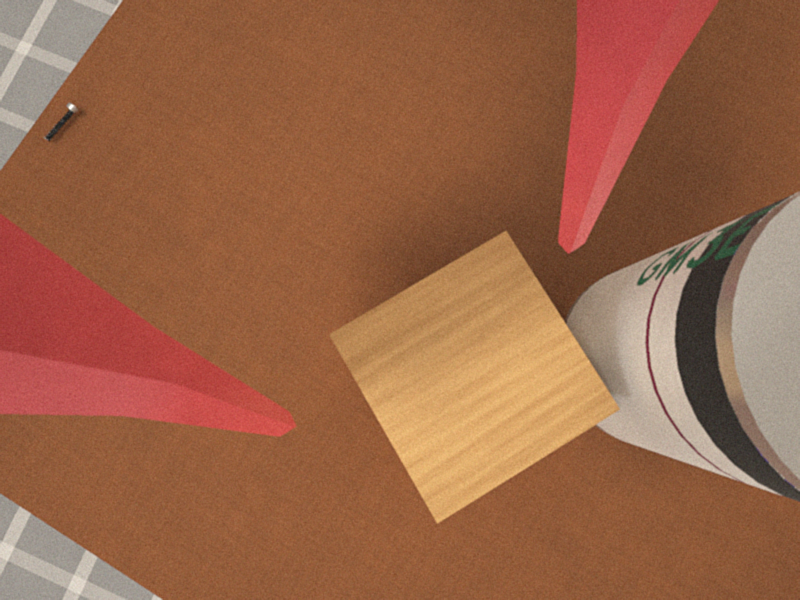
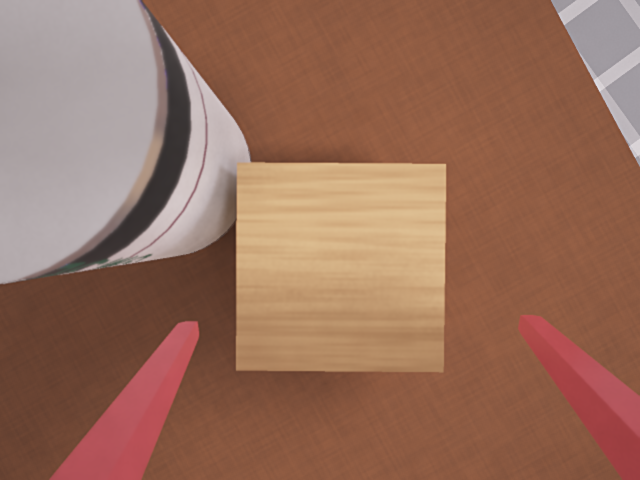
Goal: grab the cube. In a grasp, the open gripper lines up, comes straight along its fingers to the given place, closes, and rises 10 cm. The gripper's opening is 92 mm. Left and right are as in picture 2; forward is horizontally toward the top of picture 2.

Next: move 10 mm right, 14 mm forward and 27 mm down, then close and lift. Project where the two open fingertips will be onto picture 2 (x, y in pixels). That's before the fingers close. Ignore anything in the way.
[247, 270] and [511, 265]

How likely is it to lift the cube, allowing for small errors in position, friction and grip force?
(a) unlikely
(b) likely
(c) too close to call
c

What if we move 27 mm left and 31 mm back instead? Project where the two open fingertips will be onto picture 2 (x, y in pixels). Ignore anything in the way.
[106, 434] and [425, 428]

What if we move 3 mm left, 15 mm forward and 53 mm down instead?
[227, 261] and [452, 257]

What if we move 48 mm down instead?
[232, 301] and [464, 297]

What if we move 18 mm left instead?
[135, 327] and [455, 321]
